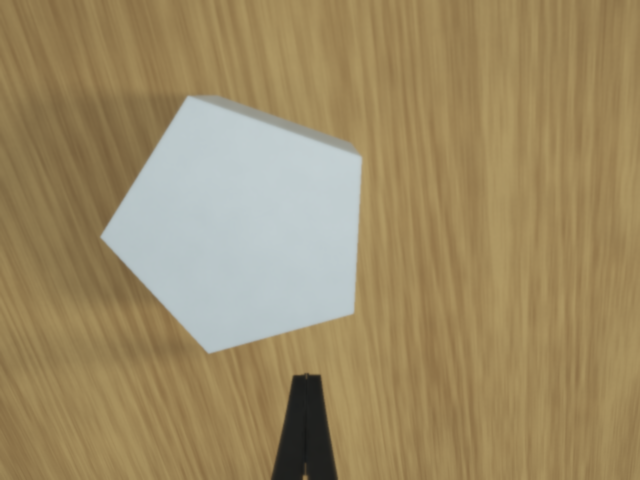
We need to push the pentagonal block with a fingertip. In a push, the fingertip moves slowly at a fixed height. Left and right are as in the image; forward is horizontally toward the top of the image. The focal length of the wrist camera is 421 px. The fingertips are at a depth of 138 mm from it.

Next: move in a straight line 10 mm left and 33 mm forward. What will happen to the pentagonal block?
It slides along with almost no turn.
